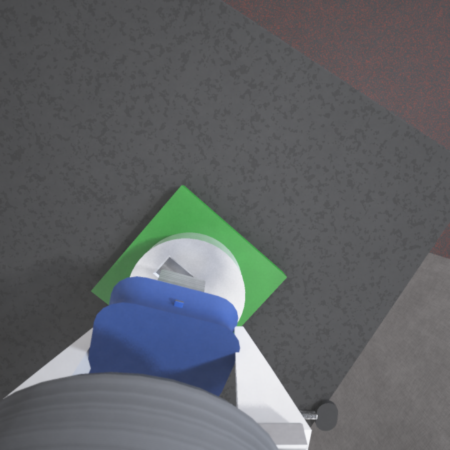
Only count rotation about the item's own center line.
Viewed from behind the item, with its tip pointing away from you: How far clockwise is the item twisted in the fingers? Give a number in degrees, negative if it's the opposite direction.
18
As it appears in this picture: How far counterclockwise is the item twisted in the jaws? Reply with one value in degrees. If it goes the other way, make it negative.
-18
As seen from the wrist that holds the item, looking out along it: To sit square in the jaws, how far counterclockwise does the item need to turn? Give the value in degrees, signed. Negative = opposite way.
18
